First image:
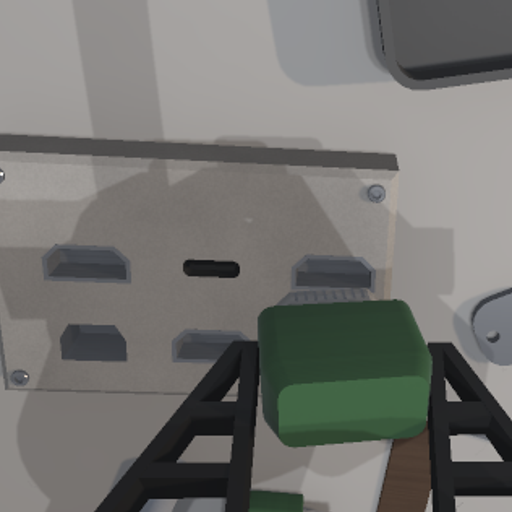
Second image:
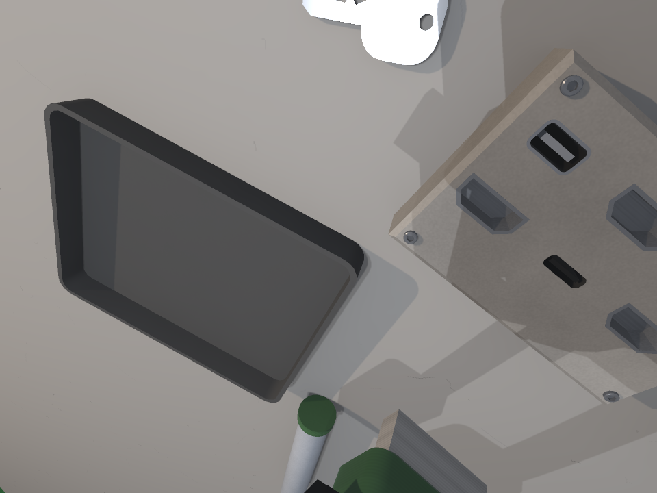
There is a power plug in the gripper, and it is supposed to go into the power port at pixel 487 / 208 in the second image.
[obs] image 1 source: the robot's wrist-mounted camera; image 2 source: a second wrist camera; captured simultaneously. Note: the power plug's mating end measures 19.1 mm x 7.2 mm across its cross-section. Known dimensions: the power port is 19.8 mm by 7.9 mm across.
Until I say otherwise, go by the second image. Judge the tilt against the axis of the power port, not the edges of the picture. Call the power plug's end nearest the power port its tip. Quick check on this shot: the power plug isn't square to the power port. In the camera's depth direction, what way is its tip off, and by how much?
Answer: Away from the camera, 8°
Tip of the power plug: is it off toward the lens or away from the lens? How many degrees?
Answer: Away from the lens, 8°
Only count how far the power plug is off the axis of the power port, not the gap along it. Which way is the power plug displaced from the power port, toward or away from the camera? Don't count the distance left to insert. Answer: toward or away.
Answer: away
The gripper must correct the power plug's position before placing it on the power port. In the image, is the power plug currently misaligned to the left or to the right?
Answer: To the left
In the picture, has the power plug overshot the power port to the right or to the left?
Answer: It has overshot to the left.
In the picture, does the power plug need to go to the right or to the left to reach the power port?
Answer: It needs to go to the right.
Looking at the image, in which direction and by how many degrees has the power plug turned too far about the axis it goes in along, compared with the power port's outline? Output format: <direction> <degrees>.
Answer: counterclockwise 2
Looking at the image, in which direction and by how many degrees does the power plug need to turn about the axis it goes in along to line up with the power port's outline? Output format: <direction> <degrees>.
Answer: clockwise 2
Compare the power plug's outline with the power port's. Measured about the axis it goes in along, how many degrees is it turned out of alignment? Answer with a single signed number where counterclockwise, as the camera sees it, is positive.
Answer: +2 degrees
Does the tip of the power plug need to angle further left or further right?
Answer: Further left
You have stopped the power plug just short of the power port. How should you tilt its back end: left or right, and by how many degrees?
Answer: Right, 4°
